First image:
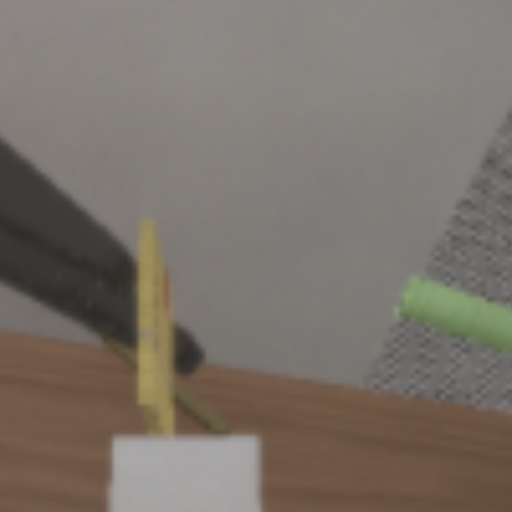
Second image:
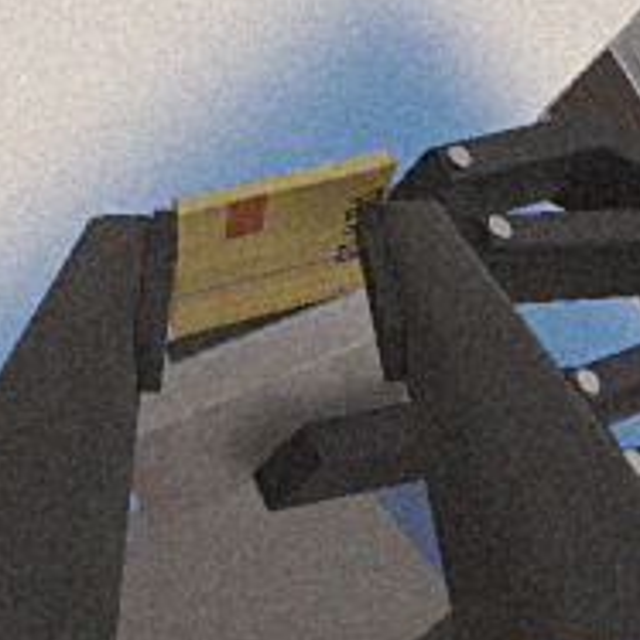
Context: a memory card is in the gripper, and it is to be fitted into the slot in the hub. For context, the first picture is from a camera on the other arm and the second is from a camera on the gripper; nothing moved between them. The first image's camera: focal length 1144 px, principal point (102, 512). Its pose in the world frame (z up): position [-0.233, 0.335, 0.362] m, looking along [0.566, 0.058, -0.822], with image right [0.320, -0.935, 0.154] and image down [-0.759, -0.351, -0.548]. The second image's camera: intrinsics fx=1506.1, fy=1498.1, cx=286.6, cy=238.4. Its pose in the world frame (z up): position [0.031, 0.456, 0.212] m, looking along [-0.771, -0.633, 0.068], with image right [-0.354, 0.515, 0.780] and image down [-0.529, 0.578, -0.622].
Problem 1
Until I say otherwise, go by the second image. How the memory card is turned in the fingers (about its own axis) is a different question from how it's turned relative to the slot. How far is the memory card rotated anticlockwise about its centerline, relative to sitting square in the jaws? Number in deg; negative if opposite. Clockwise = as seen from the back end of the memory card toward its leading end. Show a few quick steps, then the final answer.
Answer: Across its leading end, its midline runs from (172, 330) to (357, 282)
Square in the fingers, that would run from (168, 307) to (362, 305)
So it's rolled about 15° anticlockwise
Answer: 15

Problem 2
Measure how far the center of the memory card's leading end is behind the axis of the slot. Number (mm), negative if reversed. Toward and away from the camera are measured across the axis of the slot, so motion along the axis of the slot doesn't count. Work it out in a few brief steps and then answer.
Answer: The second image: leading end at (266, 306), slot at (255, 315)
The first image: leading end at (157, 432), slot at (176, 488)
Let g be the gap along the axis, d the offset away from the second image's camera, and s the offset to the right in the second image
s ≈ 1.3 mm
In the second image it looks 1.2 mm out along the axis: 0.39 g + 0.92 d - 0.01 s = 1.2
In the first image it looks 9.2 mm out along the axis: 0.93 g + 0.16 d + 0.33 s = 9.2
Solving: g = 9.9 mm, d = -2.9 mm
Answer: -2.9

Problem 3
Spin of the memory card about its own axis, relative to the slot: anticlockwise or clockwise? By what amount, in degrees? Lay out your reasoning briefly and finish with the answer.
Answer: Across its leading end, its midline runs from (172, 330) to (357, 282)
Matched to the slot, that would run from (175, 340) to (353, 273)
So it's rolled about 7° clockwise
Answer: clockwise, 7°

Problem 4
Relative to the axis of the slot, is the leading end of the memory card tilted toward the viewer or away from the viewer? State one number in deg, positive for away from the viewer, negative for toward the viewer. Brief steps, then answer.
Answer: If it were straight, the memory card would be seen about 23° from end-on
It's seen about 25° from end-on
Its back end leans 25 - 23 = 2° away from the viewer, so its leading end points toward the viewer
Answer: -2

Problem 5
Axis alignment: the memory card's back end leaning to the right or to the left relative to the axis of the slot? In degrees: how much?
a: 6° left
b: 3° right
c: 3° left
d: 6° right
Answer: b
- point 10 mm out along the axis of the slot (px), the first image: (176, 431)
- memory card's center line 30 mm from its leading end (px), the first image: (156, 267)
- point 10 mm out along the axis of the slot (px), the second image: (256, 284)
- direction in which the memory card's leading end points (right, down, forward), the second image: [-0.08, 0.45, 0.89]
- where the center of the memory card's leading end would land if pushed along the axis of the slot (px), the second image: (264, 336)
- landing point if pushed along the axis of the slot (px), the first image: (157, 489)
